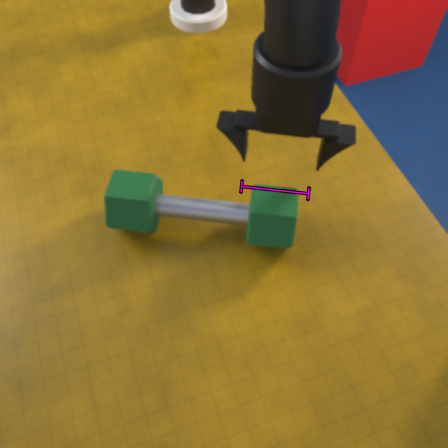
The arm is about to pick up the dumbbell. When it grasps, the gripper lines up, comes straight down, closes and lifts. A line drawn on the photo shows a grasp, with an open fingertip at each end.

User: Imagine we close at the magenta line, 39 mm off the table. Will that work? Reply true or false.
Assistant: false

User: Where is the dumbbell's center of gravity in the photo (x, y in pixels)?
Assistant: (202, 209)
